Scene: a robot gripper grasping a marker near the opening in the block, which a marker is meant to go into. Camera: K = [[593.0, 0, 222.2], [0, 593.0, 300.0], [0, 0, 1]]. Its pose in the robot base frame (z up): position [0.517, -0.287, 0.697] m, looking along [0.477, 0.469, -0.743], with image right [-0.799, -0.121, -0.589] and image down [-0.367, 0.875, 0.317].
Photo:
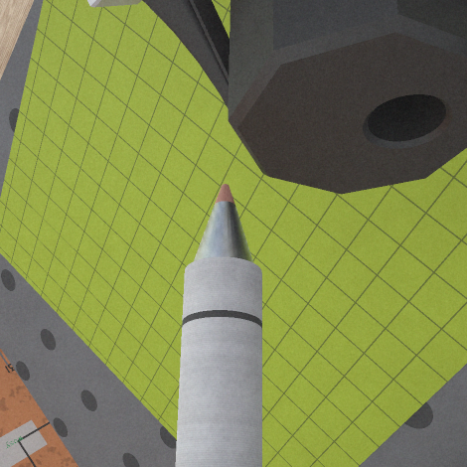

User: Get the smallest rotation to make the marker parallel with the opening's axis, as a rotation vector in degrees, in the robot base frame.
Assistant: [0, 0, 0]
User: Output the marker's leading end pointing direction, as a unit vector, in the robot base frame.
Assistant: [0.49, -0.66, -0.57]
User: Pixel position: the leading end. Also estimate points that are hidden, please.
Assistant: (225, 185)
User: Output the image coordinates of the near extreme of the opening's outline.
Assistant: (411, 98)
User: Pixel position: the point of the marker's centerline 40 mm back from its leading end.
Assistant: (219, 434)
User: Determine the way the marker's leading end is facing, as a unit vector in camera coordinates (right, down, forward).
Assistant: [0.02, -0.94, 0.35]
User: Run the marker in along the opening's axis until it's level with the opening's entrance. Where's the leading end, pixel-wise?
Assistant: (226, 131)
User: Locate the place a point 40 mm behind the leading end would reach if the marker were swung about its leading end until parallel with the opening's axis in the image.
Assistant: (219, 434)
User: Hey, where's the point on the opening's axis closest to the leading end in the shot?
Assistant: (412, 178)
